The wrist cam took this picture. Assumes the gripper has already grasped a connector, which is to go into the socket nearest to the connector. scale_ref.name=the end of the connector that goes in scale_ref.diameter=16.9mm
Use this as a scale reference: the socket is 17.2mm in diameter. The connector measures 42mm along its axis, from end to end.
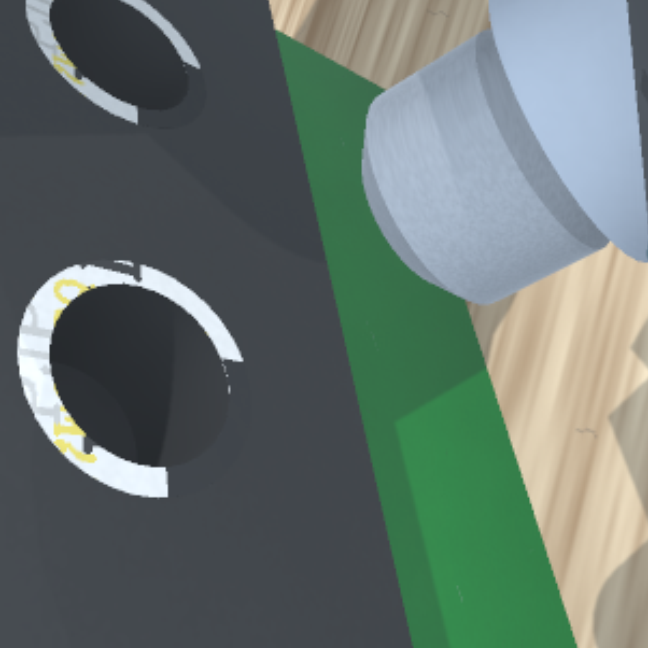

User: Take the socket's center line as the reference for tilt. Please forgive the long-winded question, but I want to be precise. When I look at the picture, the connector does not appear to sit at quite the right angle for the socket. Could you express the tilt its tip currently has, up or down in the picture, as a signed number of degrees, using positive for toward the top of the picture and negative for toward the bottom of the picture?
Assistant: +7.6°

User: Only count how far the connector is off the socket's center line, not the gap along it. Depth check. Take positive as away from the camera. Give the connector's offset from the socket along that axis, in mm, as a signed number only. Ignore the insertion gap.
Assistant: -2

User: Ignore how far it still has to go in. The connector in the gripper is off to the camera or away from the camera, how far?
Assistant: To the camera, 2 mm.

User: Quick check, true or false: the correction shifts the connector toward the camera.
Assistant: False

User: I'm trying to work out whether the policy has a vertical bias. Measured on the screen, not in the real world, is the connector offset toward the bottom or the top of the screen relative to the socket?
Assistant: Bottom

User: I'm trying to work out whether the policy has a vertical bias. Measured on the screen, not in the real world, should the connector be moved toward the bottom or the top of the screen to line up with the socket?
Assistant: Top
